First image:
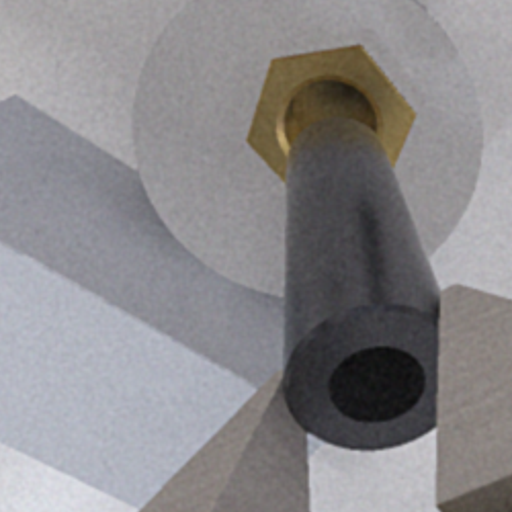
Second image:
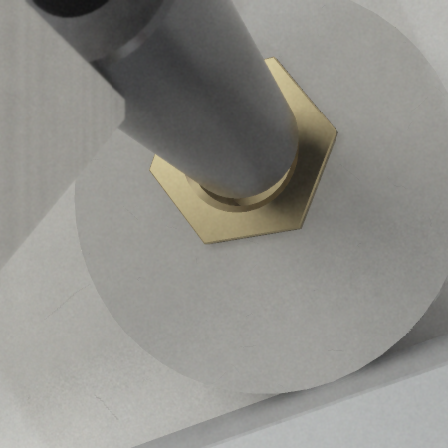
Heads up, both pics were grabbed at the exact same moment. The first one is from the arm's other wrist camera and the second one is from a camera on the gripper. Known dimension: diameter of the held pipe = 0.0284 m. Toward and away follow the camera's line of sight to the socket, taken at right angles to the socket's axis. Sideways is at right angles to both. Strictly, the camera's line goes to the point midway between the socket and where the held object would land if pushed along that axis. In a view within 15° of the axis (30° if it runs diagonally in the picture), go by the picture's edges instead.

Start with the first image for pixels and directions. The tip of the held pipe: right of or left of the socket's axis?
right
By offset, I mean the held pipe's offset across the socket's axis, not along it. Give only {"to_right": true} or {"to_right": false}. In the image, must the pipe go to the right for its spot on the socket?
{"to_right": false}
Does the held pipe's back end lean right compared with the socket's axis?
yes
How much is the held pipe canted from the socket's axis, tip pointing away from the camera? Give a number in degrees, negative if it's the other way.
-0.1
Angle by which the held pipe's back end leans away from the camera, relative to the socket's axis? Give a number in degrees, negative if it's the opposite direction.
0.1
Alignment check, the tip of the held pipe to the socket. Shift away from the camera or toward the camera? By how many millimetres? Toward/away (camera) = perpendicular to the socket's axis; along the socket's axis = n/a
5 mm toward
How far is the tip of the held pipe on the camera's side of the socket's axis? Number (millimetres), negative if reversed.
-5
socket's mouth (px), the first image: (330, 128)
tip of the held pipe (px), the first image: (337, 166)
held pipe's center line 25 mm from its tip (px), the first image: (344, 203)
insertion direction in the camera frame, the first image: [0.00, -0.42, 0.91]
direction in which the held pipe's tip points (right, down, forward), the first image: [-0.11, -0.44, 0.89]
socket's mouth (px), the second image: (238, 151)
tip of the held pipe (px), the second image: (239, 140)
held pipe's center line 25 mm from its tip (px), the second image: (212, 110)
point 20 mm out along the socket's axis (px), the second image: (213, 139)
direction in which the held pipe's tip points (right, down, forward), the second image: [0.27, 0.09, 0.96]
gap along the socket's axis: 18 mm
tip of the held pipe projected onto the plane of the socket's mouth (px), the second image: (260, 150)
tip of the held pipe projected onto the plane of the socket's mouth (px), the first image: (340, 145)
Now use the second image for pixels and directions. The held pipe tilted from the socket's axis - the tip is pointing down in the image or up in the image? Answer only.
down
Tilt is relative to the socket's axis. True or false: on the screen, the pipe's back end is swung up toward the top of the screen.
True
